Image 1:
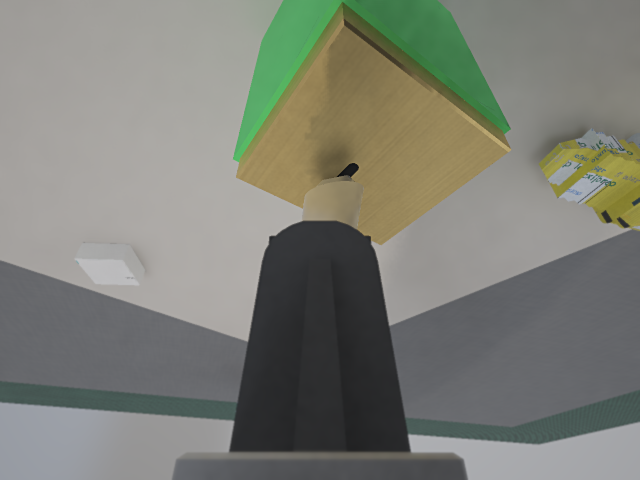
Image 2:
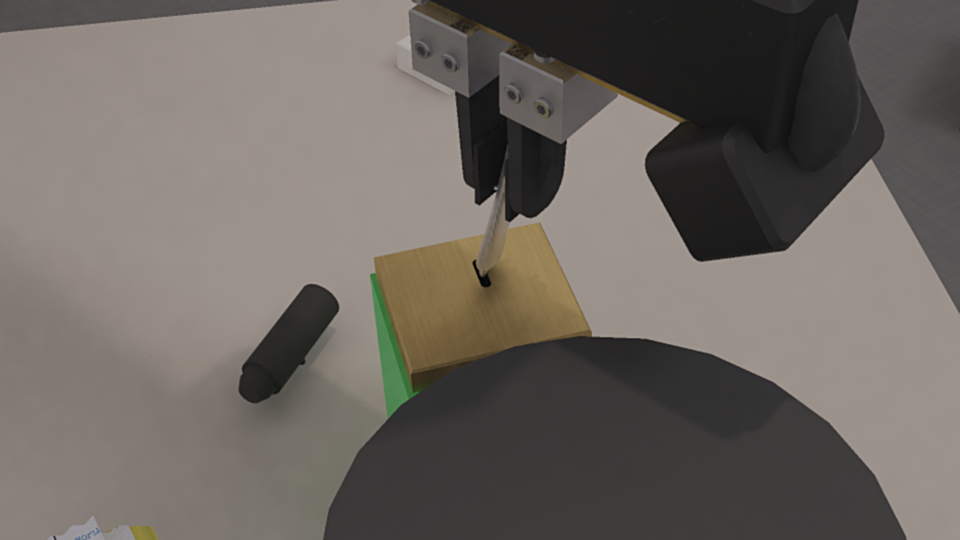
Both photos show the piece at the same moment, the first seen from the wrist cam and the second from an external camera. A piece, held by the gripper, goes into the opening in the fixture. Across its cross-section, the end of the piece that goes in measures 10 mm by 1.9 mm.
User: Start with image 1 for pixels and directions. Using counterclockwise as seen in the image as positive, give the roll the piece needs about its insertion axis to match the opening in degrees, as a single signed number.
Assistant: 38
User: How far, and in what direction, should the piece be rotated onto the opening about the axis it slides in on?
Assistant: 38 degrees counterclockwise
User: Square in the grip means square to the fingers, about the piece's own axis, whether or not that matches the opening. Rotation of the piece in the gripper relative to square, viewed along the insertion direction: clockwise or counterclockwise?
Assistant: Counterclockwise
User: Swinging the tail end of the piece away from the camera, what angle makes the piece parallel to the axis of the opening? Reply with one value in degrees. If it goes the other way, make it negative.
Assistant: +11
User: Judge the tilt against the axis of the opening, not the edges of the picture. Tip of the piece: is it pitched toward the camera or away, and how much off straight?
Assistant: Away, 11°
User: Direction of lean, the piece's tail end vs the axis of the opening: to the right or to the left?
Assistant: Left
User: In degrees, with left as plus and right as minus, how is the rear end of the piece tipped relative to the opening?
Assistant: +5°
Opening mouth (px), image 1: [342, 178]
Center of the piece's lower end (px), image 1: [335, 179]
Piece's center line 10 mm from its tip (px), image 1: [331, 204]
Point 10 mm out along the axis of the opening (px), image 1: [343, 209]
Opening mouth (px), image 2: [481, 273]
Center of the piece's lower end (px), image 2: [486, 268]
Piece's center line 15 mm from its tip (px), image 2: [497, 228]
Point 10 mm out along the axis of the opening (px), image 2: [480, 245]
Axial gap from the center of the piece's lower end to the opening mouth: 0.8 mm
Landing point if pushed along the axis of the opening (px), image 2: [486, 270]
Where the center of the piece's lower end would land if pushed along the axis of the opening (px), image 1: [335, 177]
